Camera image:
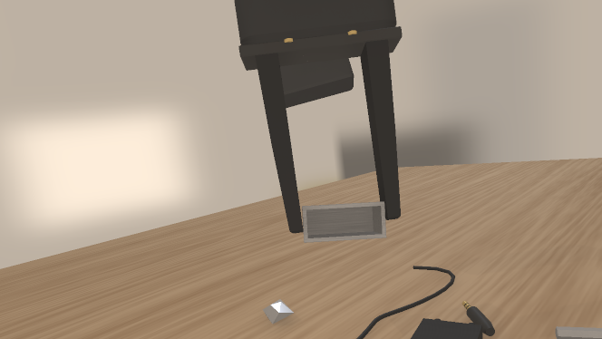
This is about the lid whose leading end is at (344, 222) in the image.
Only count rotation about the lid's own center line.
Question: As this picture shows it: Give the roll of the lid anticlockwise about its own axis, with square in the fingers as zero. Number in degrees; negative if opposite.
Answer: -5

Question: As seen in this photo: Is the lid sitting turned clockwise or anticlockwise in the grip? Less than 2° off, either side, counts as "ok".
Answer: Clockwise

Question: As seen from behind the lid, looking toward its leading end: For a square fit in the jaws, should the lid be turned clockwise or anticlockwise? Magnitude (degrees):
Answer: Clockwise, 5°

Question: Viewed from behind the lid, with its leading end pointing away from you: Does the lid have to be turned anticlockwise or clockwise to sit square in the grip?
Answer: Clockwise

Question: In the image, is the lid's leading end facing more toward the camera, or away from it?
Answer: Toward
